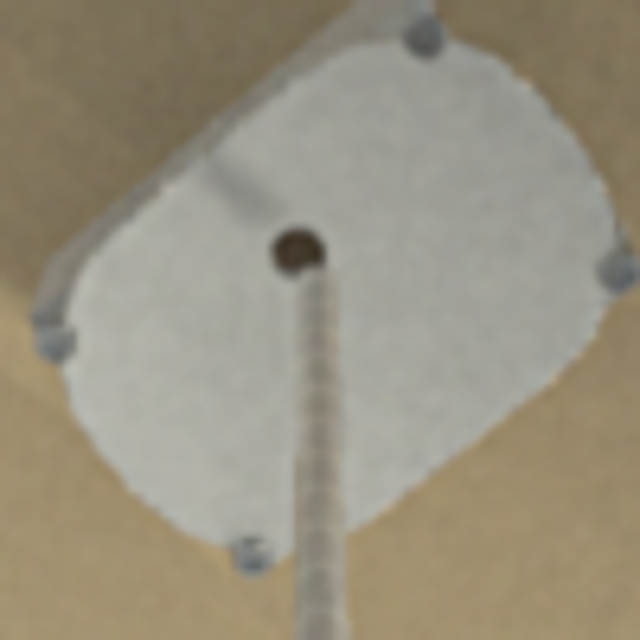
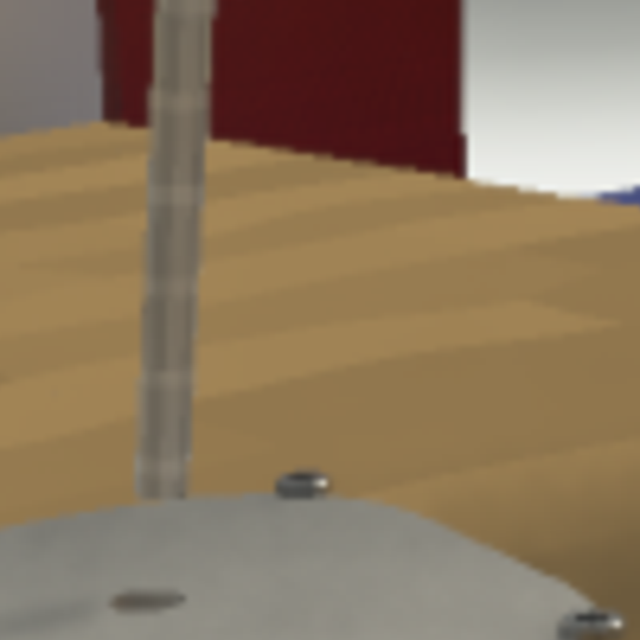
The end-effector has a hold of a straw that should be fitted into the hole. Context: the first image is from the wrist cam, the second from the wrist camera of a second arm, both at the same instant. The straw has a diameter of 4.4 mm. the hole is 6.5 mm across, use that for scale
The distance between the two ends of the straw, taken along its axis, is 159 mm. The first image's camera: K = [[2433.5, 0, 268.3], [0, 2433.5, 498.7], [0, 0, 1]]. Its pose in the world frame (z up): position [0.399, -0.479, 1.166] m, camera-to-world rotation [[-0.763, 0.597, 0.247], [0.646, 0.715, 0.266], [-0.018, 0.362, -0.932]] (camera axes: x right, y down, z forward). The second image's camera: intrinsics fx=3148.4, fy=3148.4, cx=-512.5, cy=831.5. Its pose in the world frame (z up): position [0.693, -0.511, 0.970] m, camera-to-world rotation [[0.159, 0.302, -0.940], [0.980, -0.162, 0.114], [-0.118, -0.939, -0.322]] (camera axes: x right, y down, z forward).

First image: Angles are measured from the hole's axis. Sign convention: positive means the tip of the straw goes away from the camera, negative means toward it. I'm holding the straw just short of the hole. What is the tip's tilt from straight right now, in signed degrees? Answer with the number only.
-5.6
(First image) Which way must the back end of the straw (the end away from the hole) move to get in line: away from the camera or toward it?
Toward it
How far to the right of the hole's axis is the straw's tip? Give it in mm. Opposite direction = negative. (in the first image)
2.3
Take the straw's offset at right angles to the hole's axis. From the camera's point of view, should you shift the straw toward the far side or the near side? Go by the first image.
The near side
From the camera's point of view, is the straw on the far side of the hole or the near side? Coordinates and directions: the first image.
The far side
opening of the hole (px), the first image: (298,254)
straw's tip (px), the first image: (318,284)
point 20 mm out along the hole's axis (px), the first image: (296,304)
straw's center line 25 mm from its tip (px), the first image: (318,375)
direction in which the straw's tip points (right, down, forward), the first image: [0.02, -0.45, 0.89]
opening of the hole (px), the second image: (145,601)
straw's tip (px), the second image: (161,493)
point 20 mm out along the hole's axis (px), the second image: (133,365)
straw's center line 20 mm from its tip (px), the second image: (172,253)
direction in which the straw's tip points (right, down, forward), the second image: [0.03, 0.93, 0.37]
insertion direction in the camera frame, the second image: [0.12, 0.94, 0.32]
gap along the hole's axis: 8.7 mm
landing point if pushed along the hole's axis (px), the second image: (166,593)
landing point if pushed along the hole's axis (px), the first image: (318,262)
